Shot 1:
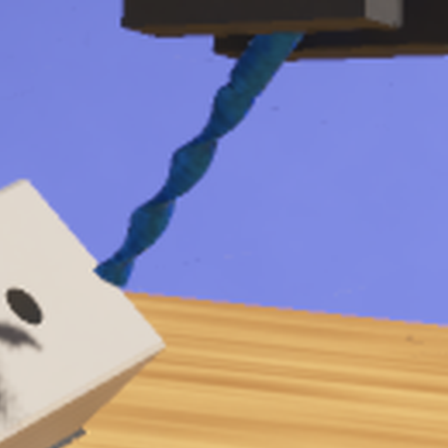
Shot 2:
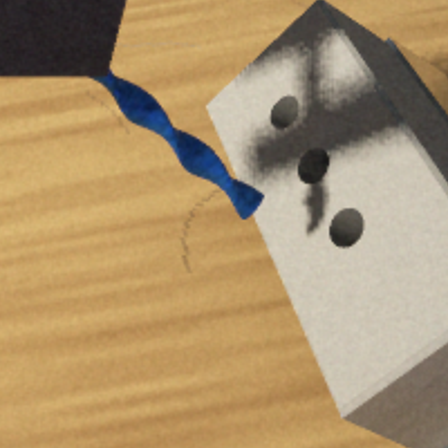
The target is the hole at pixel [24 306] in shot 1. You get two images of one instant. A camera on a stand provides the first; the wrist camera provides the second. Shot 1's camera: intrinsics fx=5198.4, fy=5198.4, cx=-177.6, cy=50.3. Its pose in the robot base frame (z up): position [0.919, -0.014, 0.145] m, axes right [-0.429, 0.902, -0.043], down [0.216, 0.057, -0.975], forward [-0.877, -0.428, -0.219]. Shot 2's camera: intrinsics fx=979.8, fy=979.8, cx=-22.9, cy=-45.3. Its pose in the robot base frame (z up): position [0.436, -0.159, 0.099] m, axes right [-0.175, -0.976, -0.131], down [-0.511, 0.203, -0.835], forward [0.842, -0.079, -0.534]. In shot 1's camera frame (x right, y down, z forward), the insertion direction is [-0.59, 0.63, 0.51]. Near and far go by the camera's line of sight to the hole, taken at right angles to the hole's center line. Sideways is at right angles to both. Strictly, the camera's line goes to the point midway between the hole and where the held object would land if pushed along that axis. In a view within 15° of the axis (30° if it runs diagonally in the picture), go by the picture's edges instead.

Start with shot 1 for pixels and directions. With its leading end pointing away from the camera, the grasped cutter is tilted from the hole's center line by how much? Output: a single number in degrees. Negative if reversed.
11
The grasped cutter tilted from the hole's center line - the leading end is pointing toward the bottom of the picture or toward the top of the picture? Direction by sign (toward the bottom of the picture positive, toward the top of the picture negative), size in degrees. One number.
8
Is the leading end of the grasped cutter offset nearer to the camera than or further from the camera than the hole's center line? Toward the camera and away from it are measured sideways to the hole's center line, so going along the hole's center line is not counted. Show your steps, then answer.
Shot 1: leading end at (109,277), hole at (24,306)
Shot 2: leading end at (253,207), hole at (346,227)
Let g be the gap along the axis, d the offset away from shot 1's camera, and s the offset downward in shot 1
s ≈ 3.5 mm
In shot 1 it looks 7.2 mm out along the axis: 0.85 g + 0.52 d = 7.2
In shot 2 it looks 8.6 mm out along the axis: 0.68 g - 0.69 d + 0.24 s = 8.6
Solving: g = 9.6 mm, d = -1.8 mm
So: nearer
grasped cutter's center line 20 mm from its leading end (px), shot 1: (207,137)
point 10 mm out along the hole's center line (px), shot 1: (91,239)
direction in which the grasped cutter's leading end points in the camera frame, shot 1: [-0.40, 0.64, 0.66]
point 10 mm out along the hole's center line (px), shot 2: (280,191)
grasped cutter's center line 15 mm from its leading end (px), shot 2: (151,117)
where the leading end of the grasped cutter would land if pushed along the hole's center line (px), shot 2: (315,240)
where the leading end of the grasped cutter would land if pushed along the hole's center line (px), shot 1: (44,341)
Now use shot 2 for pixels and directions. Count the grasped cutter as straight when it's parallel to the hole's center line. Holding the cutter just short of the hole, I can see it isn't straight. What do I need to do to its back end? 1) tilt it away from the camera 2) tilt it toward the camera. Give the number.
2
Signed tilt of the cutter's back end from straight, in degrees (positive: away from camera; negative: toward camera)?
+8°
